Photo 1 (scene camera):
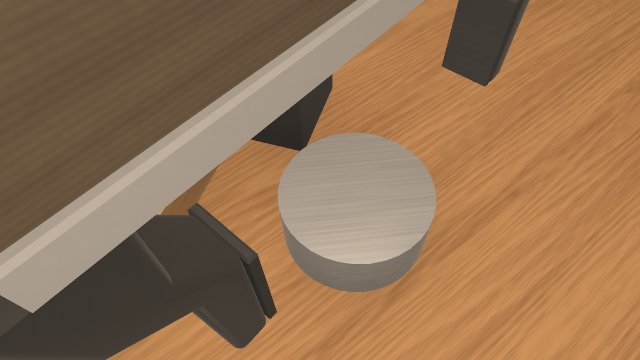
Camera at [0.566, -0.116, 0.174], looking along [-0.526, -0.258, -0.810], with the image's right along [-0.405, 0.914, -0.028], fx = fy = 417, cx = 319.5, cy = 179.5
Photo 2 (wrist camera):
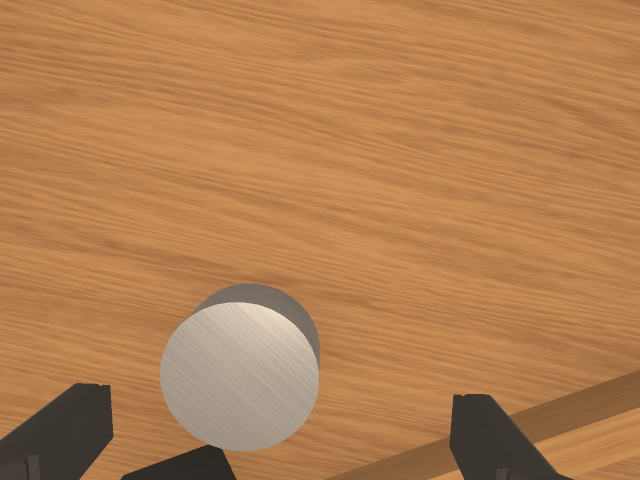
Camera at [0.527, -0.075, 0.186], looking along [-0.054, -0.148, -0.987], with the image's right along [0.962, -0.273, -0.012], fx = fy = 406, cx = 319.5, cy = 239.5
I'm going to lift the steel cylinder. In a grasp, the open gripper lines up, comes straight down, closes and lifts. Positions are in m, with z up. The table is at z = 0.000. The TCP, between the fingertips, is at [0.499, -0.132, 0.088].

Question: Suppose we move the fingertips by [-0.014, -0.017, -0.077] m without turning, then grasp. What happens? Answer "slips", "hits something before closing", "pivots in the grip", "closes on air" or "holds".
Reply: hits something before closing

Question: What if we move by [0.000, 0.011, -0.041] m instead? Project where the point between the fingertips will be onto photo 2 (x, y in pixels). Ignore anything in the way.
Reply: [285, 321]

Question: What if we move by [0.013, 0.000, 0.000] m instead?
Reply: [329, 403]

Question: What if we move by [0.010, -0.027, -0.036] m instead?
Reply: [340, 416]

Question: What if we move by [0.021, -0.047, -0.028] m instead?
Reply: [388, 473]

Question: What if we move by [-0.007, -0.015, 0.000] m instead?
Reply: [272, 469]

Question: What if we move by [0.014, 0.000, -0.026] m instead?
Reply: [330, 358]
